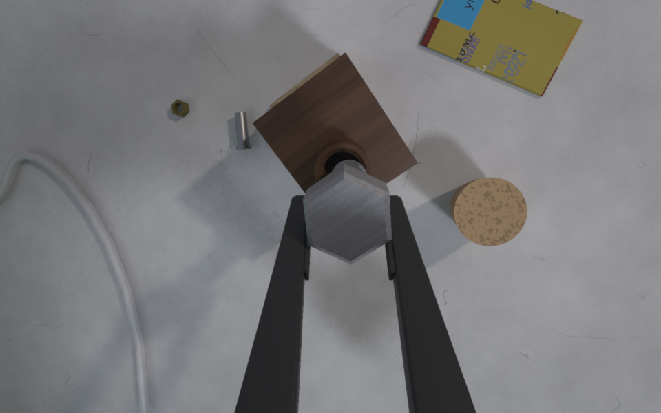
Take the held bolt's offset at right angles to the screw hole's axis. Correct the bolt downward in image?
No
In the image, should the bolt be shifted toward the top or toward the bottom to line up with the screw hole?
Toward the top
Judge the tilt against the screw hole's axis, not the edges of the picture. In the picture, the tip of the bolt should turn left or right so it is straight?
left
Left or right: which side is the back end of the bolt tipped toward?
Left
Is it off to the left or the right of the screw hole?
right
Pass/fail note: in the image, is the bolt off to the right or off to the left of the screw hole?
Off to the right
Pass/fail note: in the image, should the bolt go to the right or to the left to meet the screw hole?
To the left
